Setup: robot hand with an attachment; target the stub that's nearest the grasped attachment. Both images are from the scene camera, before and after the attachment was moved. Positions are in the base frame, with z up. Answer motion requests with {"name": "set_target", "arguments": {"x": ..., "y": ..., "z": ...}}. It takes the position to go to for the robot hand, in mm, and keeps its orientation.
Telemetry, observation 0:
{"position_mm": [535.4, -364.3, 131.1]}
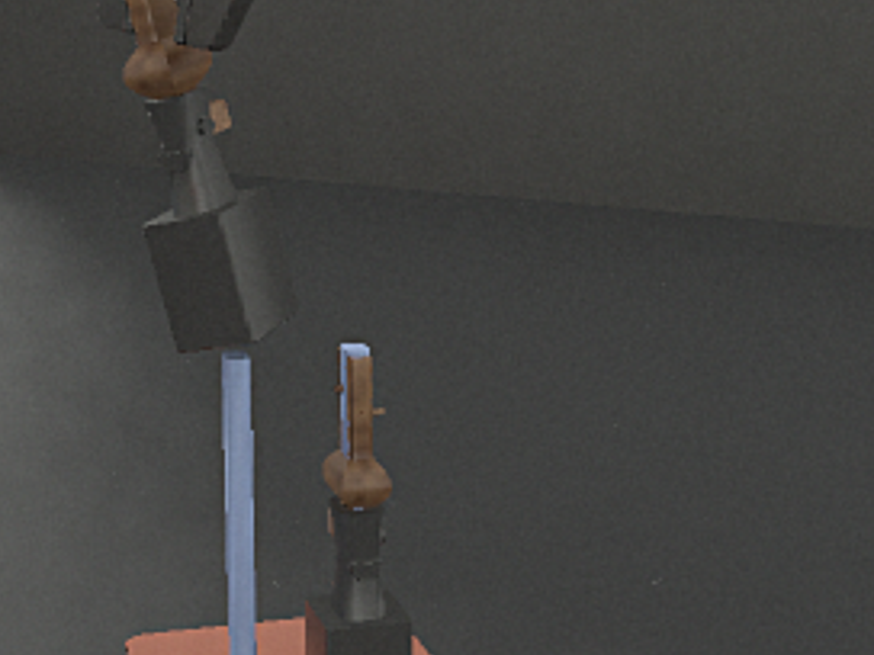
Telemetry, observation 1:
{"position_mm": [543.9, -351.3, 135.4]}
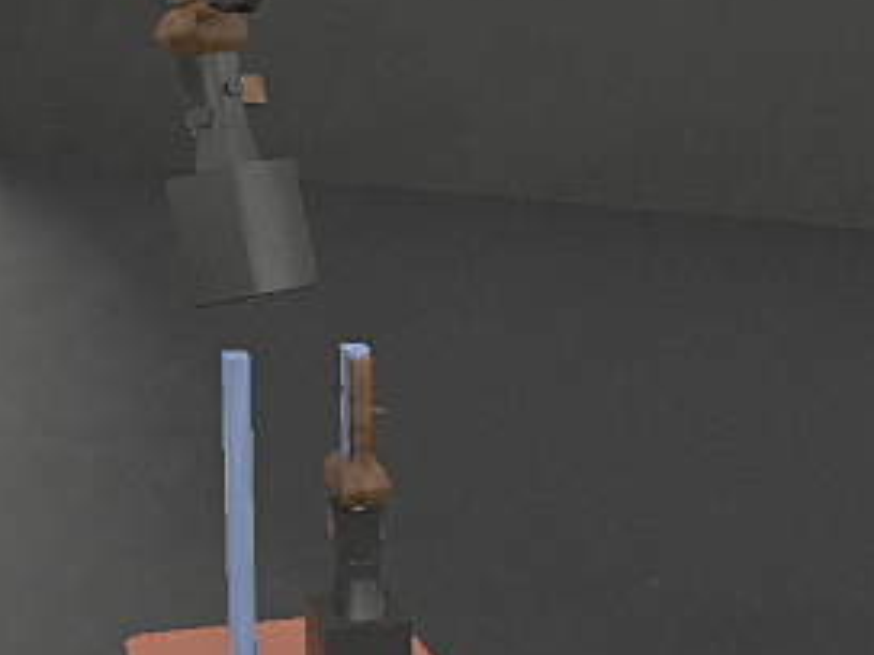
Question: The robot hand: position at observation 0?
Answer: [535.4, -364.3, 131.1]
